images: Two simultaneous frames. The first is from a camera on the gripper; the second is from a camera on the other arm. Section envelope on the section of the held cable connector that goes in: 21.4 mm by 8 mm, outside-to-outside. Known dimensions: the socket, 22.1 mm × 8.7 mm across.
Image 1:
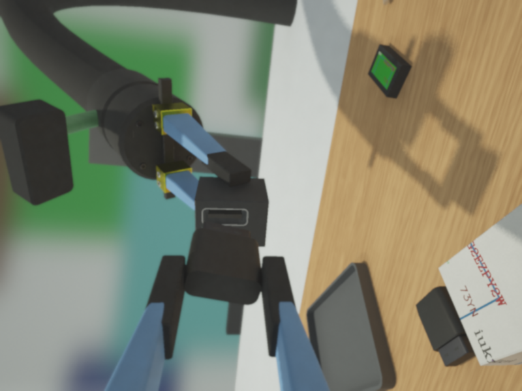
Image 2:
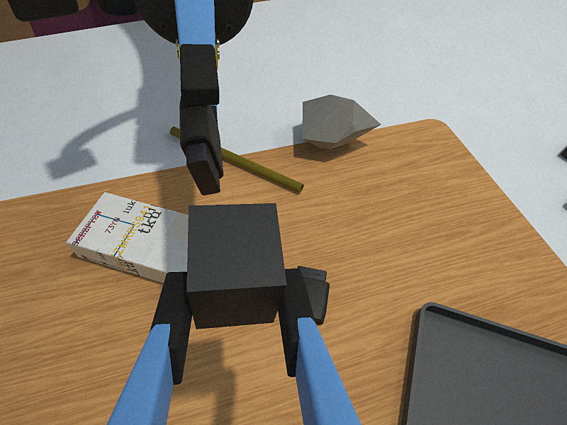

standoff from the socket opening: 22.3 mm
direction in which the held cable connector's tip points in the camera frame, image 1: [-0.08, -0.41, 0.91]

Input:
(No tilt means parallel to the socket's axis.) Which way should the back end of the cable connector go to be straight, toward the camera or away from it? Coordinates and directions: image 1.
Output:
Away from the camera, by 3°.

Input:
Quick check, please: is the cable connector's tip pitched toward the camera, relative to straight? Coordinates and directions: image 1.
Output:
No
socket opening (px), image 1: (225, 217)
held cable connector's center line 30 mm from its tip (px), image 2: (201, 123)
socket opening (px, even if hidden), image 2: (219, 227)

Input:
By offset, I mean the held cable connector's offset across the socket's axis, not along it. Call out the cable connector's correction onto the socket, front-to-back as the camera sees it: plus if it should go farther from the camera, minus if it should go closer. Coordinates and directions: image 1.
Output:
+5.2 mm

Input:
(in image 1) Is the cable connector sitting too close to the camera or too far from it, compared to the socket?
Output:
Too close

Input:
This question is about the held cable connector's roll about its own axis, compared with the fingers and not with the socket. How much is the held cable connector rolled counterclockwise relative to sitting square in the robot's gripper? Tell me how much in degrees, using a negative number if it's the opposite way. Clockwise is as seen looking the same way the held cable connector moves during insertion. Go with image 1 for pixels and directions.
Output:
-13
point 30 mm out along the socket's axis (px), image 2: (217, 162)
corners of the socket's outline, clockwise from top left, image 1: (202, 209), (247, 210), (246, 224), (203, 224)
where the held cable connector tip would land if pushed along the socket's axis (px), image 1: (226, 208)
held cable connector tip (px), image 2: (204, 179)
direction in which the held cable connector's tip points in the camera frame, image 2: [0.16, 0.83, -0.53]
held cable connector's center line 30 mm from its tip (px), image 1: (223, 276)

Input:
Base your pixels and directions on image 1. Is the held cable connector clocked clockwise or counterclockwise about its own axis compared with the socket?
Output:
clockwise

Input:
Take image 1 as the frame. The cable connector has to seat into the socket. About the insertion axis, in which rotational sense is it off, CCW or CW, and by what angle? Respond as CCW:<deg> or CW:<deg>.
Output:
CW:13
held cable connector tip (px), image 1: (225, 233)
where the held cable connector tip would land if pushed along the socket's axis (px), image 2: (204, 229)
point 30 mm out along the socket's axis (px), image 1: (223, 253)

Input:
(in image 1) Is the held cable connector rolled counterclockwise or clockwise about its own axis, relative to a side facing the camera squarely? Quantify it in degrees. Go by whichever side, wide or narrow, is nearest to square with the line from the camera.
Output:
clockwise, 12°

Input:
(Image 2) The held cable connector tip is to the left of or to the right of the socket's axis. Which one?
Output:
left
